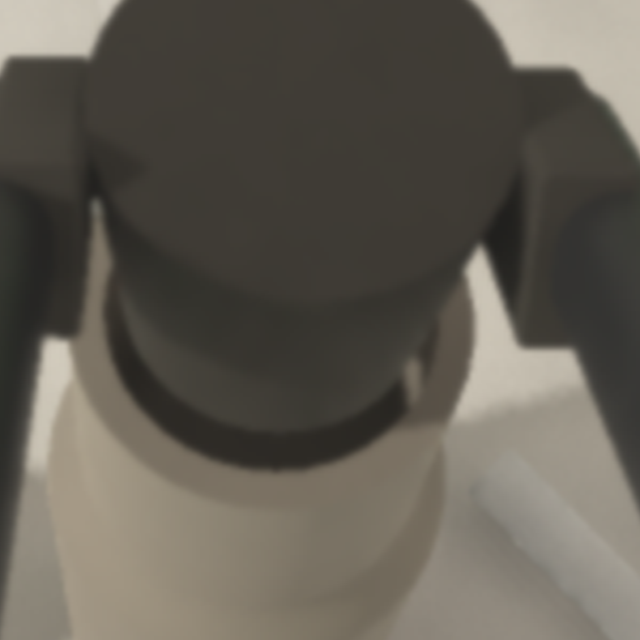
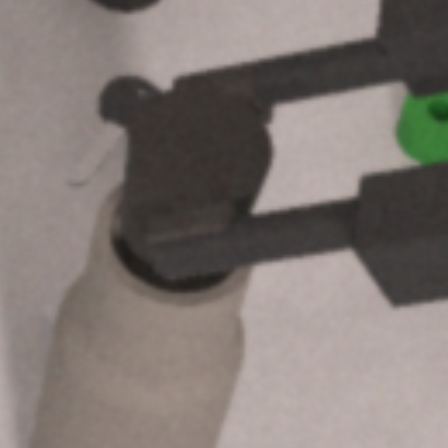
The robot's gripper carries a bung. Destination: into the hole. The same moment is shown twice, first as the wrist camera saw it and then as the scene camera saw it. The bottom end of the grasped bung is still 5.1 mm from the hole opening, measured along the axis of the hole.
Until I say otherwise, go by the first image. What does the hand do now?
It's lined up and straight, so guide it straight in.
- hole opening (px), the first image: (270, 309)
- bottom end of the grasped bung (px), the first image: (274, 286)
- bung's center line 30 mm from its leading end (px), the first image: (301, 112)
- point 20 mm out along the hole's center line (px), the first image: (286, 207)
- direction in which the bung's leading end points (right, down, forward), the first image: [-0.02, 0.53, 0.85]
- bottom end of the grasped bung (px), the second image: (179, 224)
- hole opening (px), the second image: (176, 236)
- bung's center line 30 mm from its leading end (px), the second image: (200, 148)
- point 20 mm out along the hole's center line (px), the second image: (189, 187)
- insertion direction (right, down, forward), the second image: [-0.06, 0.62, 0.78]
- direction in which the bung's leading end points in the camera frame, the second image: [-0.06, 0.62, 0.78]
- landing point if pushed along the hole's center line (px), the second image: (176, 236)
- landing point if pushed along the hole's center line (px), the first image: (271, 309)

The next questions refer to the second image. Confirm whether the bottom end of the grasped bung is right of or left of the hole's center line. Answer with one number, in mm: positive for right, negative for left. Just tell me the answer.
0.1
